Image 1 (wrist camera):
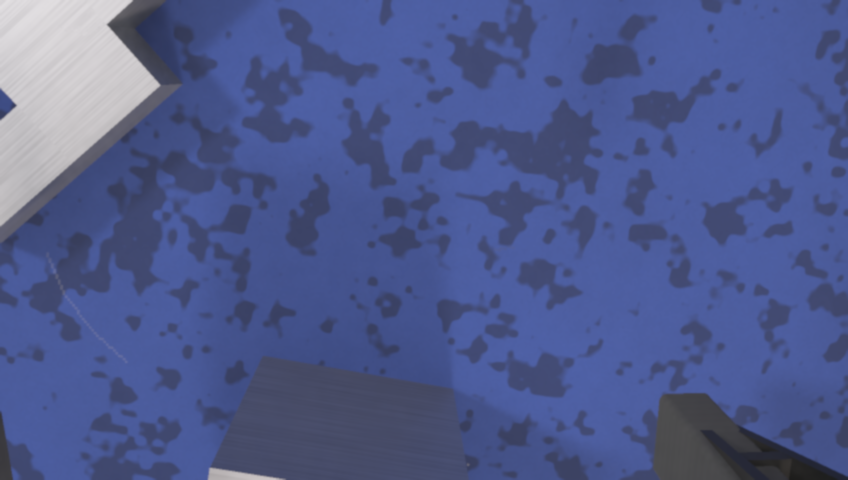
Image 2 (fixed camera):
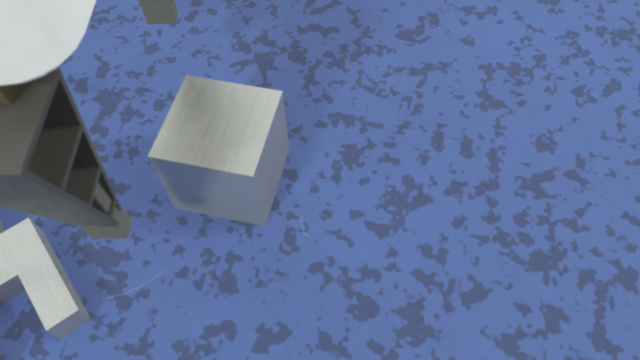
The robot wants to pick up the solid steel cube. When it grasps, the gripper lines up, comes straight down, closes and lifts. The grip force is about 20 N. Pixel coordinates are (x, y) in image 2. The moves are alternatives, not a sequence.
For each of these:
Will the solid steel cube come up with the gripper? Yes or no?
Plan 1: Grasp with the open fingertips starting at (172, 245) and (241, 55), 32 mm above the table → Yes
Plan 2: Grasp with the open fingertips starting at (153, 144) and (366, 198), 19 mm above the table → Yes
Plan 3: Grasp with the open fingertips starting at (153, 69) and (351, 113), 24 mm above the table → No
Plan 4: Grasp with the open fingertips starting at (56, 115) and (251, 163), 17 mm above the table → No
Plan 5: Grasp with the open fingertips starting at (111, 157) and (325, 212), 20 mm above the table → Yes
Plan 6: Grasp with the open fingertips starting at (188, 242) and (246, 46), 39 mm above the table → Yes
